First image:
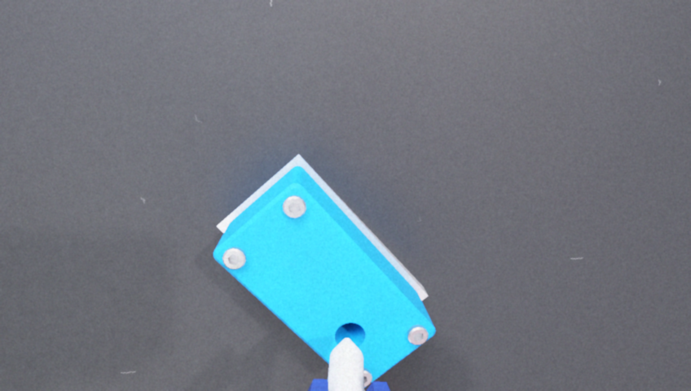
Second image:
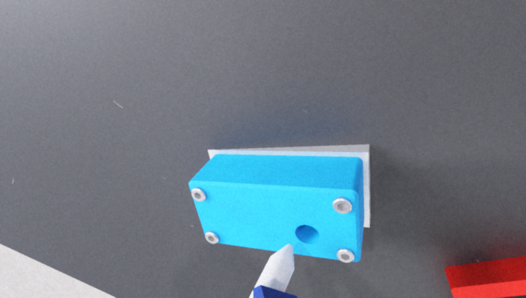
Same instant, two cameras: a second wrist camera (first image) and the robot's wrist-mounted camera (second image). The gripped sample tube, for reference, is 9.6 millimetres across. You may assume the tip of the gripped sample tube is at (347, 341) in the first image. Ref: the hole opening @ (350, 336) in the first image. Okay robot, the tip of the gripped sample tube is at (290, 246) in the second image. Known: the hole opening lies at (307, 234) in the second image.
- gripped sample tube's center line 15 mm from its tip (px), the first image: (346, 373)
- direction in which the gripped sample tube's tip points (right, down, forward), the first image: [0.02, -0.24, 0.97]
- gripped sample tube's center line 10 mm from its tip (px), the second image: (280, 267)
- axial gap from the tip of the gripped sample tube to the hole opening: 0.89 cm
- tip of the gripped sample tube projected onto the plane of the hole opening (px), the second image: (295, 230)
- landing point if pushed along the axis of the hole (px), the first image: (344, 324)
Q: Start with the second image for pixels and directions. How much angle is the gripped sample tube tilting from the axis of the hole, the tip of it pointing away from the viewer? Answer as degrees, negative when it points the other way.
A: -4
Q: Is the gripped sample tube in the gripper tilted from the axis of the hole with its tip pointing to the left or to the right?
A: right
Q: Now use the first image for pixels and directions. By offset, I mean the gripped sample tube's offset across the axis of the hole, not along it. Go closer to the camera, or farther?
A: Farther.
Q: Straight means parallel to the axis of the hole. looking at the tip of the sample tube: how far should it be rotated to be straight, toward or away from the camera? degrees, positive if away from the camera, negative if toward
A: -4°
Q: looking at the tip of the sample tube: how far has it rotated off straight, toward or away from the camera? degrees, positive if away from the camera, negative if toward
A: +4°
